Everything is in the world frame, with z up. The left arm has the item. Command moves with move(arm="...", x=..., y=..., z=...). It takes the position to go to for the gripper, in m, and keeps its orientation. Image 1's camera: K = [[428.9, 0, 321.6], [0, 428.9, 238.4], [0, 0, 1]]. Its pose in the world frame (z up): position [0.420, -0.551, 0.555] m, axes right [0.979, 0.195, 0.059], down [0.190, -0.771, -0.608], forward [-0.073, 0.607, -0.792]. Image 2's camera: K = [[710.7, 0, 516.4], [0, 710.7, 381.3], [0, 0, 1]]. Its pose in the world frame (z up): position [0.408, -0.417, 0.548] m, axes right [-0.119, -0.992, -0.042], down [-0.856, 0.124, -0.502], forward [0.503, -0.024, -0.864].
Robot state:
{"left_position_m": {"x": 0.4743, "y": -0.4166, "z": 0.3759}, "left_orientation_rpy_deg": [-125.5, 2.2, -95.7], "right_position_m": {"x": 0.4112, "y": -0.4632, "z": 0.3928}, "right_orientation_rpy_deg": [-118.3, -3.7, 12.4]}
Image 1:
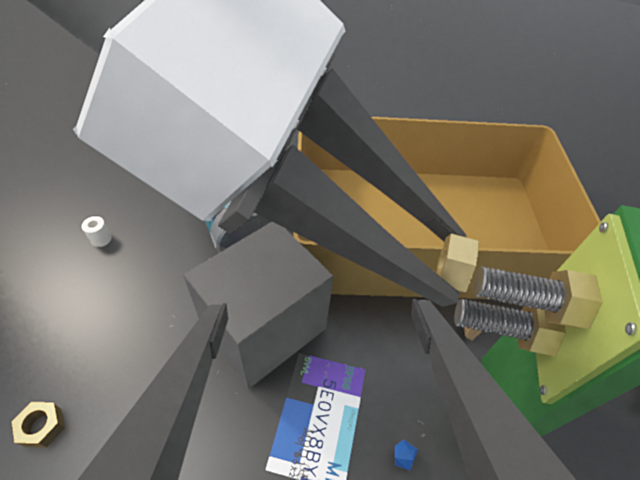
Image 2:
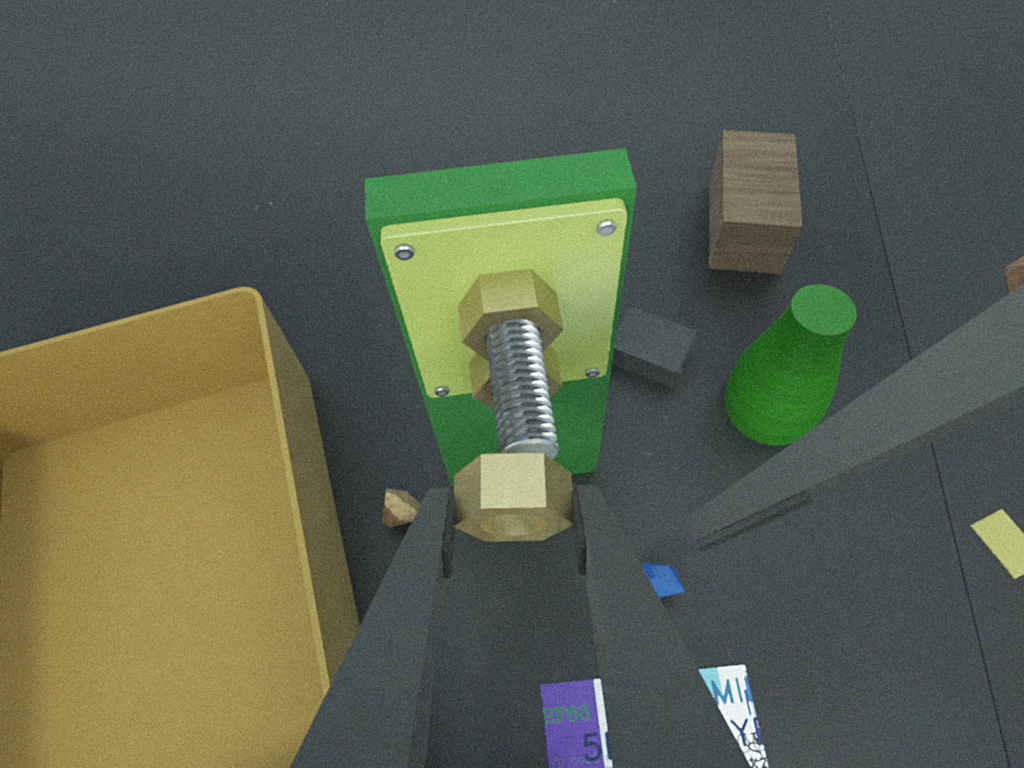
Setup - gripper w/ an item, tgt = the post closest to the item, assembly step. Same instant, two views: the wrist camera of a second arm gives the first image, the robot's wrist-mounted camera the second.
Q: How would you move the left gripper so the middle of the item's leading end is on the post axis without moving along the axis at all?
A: move(arm="left", x=0.4743, y=-0.4215, z=0.3727)
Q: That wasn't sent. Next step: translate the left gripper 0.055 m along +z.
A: move(arm="left", x=0.4743, y=-0.4166, z=0.4309)
